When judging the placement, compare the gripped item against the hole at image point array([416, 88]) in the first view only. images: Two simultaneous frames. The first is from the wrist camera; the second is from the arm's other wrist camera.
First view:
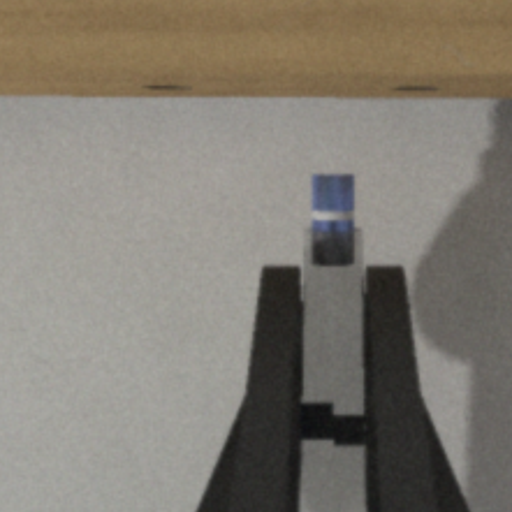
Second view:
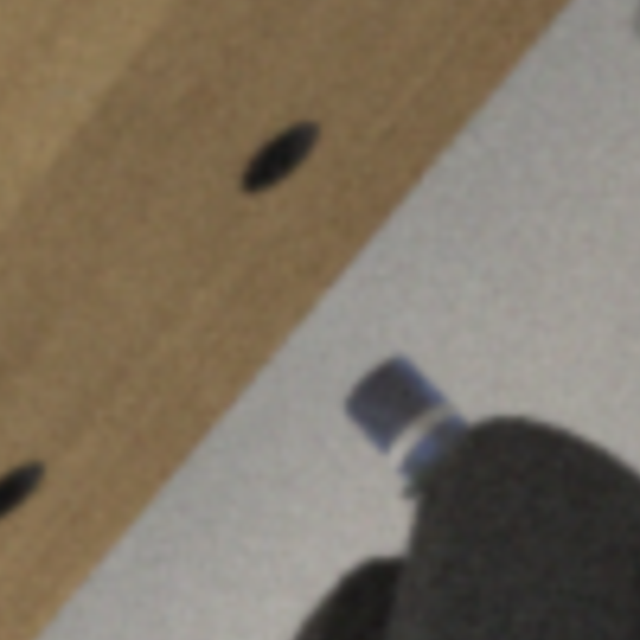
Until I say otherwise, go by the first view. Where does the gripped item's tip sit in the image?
(333,174)

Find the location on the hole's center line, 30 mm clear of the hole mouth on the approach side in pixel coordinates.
(420,468)

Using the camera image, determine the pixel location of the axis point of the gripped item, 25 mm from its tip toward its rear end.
(333,465)

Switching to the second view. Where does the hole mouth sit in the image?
(279,158)

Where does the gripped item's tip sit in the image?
(374,383)

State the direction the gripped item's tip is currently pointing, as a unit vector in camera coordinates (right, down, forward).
[-0.67, -0.70, 0.26]

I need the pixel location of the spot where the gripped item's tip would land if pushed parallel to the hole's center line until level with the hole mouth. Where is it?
(275,272)

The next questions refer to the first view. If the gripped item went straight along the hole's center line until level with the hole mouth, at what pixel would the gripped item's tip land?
(333,93)

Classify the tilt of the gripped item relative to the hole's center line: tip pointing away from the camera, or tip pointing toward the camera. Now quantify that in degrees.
toward, 2°

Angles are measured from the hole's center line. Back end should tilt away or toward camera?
toward

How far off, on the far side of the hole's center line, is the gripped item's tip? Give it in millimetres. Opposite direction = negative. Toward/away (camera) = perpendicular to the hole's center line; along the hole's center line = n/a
7

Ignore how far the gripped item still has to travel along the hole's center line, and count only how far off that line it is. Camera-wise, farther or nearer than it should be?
Farther
